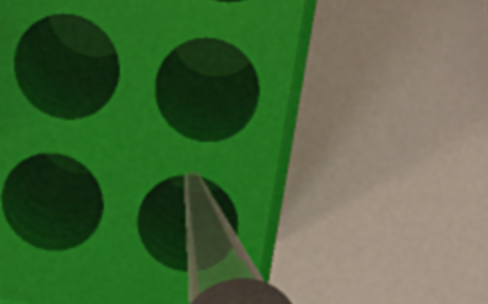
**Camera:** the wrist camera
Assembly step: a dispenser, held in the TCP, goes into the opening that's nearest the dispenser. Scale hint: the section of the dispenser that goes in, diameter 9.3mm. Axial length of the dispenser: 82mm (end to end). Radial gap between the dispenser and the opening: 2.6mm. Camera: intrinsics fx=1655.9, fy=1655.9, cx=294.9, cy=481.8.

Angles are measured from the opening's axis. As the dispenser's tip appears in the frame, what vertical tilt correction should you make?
Tip tilted down
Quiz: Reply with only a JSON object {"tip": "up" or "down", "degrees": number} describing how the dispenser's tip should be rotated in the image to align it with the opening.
{"tip": "down", "degrees": 5.8}
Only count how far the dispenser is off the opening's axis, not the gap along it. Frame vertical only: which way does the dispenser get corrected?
Toward the top
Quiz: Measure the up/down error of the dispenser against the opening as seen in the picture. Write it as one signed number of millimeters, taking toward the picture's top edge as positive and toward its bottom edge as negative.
-1.0 mm
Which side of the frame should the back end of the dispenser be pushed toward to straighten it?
Left
